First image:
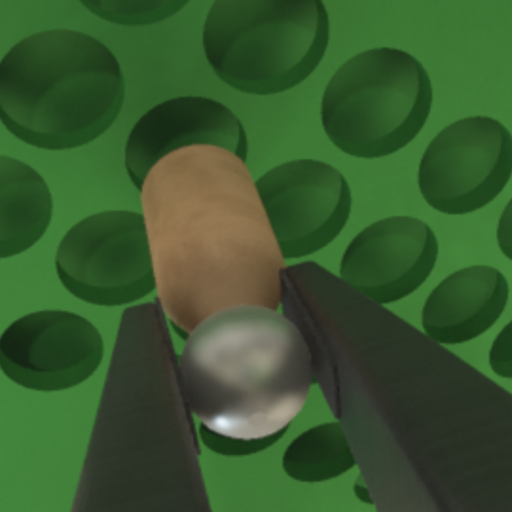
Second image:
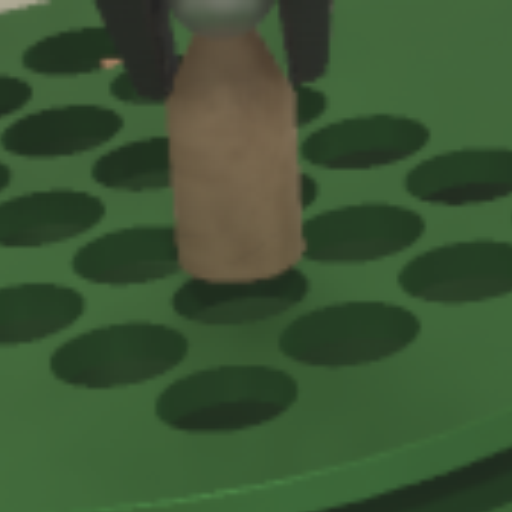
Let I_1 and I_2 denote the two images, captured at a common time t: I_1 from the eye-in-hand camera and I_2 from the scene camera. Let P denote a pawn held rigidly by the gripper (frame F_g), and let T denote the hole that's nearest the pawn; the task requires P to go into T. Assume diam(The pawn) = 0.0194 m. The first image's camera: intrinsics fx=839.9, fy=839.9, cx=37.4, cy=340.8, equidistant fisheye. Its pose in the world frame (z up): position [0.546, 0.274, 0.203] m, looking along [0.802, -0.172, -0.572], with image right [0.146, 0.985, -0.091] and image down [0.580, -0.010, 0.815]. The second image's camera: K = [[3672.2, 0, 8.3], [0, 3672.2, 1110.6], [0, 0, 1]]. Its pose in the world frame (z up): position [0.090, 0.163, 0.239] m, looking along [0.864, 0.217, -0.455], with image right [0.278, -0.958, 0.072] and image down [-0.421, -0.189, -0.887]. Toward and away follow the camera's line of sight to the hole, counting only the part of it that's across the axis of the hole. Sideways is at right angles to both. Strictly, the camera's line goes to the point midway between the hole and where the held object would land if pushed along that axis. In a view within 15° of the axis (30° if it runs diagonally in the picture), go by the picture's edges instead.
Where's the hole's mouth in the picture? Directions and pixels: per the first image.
(186, 153)
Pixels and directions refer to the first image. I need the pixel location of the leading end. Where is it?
(197, 193)
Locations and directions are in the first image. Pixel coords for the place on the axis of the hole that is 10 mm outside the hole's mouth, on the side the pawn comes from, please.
(198, 182)
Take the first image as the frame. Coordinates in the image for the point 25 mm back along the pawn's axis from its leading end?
(222, 281)
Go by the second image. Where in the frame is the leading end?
(240, 256)
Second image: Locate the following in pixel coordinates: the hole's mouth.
(240, 293)
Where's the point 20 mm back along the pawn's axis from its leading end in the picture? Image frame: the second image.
(232, 134)
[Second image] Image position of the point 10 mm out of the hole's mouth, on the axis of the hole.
(232, 232)
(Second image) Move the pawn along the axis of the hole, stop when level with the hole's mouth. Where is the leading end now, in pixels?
(243, 274)
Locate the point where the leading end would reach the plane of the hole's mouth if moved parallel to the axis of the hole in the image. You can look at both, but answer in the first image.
(194, 184)
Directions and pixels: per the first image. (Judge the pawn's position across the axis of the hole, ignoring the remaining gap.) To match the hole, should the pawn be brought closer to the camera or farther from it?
Closer
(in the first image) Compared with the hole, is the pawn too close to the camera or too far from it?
Too far
